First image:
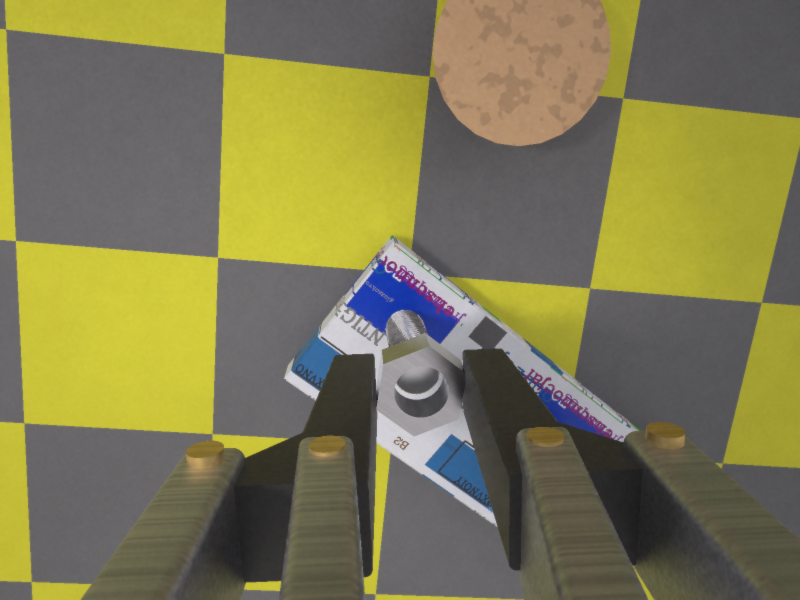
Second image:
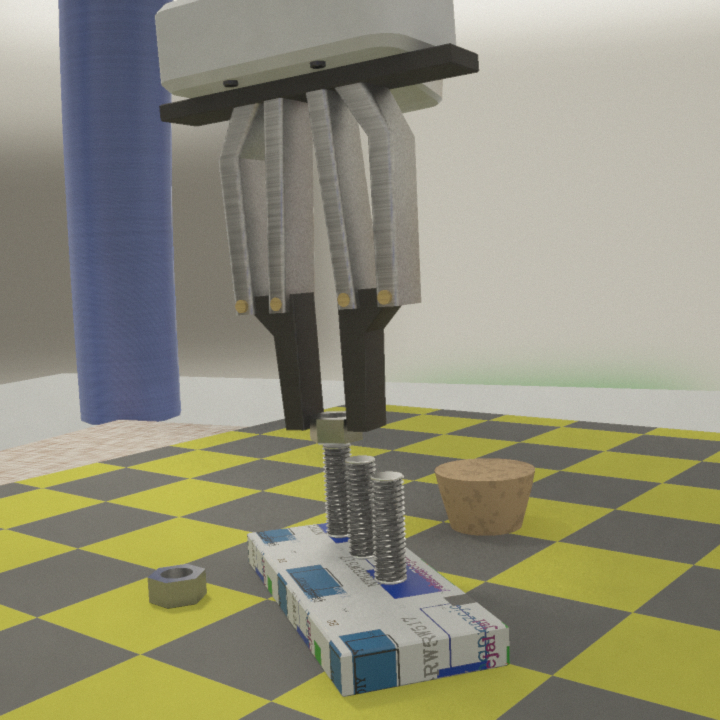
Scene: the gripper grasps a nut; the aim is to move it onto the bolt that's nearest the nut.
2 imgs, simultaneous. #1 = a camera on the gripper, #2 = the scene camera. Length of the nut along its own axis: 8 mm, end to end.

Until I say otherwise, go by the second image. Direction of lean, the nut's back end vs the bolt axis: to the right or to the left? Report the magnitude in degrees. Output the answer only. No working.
0.2° left

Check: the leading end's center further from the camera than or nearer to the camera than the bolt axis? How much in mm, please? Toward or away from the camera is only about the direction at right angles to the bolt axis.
0.0 mm
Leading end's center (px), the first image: [417, 375]
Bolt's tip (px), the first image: [416, 372]
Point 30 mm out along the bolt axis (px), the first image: [434, 441]
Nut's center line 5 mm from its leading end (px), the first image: [419, 385]
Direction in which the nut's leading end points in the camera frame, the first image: [-0.07, -0.24, 0.97]
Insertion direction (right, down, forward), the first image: [-0.07, -0.24, 0.97]
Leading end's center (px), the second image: [336, 439]
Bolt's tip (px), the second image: [336, 444]
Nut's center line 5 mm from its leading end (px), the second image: [335, 425]
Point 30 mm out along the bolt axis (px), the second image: [332, 357]
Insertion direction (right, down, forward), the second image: [0.04, 0.99, 0.12]
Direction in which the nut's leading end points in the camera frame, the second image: [0.04, 0.99, 0.12]
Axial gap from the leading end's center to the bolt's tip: 1.7 mm
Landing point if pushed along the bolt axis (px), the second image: [336, 444]
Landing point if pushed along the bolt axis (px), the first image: [416, 372]

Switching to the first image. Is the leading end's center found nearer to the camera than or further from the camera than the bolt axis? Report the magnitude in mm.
0.0 mm
